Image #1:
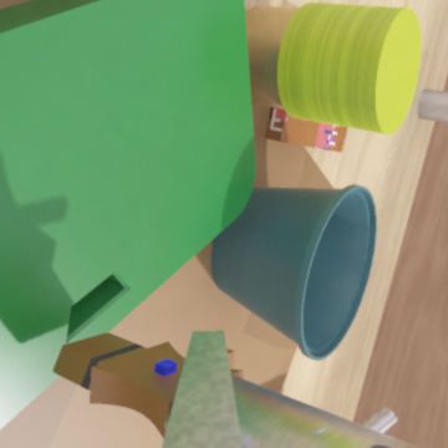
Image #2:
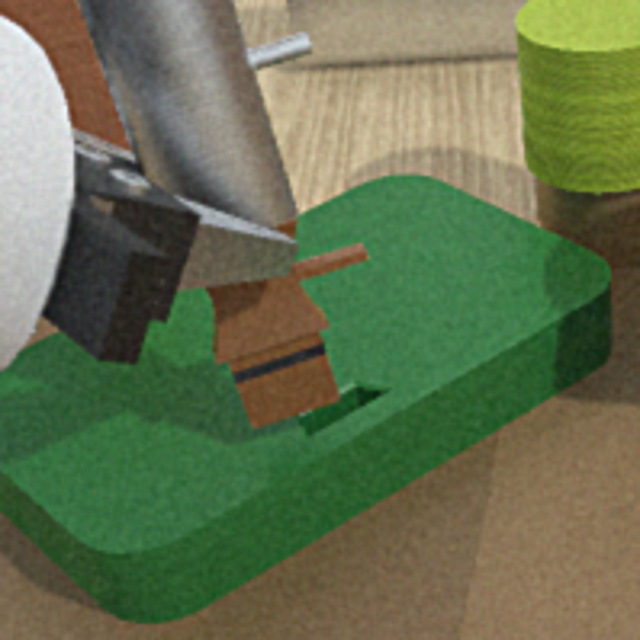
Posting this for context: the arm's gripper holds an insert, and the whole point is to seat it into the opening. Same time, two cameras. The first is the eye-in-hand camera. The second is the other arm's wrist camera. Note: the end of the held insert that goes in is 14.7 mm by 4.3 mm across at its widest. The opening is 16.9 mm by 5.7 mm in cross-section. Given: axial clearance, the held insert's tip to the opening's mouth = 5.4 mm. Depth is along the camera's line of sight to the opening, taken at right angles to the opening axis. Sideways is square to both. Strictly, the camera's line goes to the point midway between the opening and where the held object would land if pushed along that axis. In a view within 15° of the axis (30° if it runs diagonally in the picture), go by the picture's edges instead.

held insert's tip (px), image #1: (84, 349)
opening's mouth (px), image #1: (97, 301)
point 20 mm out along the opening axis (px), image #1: (173, 337)
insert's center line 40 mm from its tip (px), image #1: (257, 426)
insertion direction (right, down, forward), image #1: [-0.81, -0.18, 0.56]
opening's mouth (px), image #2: (337, 405)
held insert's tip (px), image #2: (295, 409)
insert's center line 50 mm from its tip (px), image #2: (189, 99)
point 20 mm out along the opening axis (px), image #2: (317, 300)
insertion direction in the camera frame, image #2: [0.10, 0.69, 0.71]
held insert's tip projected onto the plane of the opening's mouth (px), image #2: (300, 436)
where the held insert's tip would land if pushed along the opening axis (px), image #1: (64, 339)
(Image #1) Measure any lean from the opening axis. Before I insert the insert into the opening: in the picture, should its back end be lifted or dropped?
Dropped
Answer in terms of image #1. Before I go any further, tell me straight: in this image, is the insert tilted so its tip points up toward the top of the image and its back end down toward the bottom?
No
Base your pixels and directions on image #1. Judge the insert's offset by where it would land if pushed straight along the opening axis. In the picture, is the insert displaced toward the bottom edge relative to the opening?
Yes
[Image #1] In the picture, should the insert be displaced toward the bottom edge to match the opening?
No
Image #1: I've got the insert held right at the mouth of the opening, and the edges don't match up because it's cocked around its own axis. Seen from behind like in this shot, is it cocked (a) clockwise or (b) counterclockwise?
a
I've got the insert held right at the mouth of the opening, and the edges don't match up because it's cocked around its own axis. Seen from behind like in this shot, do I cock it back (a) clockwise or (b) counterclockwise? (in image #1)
b
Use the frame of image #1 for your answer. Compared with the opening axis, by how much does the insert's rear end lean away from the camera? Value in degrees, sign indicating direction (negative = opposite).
-8
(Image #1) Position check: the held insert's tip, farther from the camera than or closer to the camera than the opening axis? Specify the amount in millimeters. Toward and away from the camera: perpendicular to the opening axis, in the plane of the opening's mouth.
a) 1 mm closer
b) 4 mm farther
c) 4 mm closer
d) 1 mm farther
c
